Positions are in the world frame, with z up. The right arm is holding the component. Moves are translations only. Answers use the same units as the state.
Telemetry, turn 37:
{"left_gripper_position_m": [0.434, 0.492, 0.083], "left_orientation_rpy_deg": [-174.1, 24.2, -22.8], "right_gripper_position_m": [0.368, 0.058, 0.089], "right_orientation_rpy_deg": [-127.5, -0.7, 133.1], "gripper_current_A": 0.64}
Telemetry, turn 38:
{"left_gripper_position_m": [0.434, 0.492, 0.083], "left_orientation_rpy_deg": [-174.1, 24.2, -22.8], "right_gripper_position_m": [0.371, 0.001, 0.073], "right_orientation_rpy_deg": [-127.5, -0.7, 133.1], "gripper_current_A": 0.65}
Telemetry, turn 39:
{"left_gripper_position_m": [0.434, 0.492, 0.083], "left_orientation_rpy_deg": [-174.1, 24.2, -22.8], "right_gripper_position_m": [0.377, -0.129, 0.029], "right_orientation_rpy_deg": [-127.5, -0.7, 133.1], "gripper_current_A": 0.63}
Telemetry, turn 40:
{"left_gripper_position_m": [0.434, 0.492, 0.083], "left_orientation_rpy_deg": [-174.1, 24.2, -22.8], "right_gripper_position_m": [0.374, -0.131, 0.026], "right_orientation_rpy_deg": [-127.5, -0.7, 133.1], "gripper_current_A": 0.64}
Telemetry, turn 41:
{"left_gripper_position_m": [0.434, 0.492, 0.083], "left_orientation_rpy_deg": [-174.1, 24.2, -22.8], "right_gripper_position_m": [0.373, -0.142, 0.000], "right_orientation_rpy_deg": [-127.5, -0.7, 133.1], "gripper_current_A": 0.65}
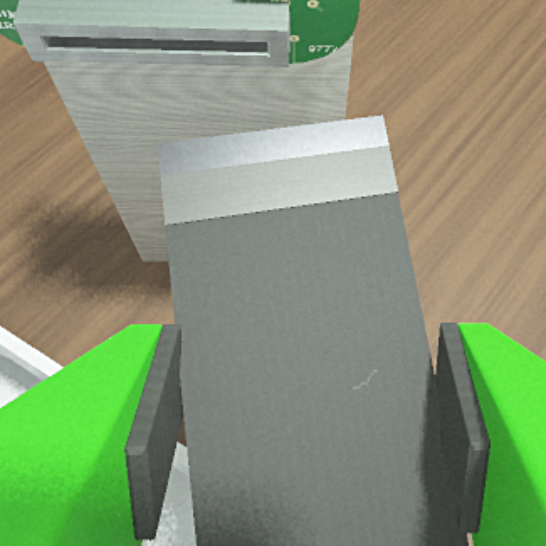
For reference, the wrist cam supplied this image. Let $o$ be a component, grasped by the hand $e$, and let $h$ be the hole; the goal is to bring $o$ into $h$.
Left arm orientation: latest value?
[-174.1, 24.2, -22.8]

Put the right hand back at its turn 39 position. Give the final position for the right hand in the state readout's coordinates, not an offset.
[0.377, -0.129, 0.029]
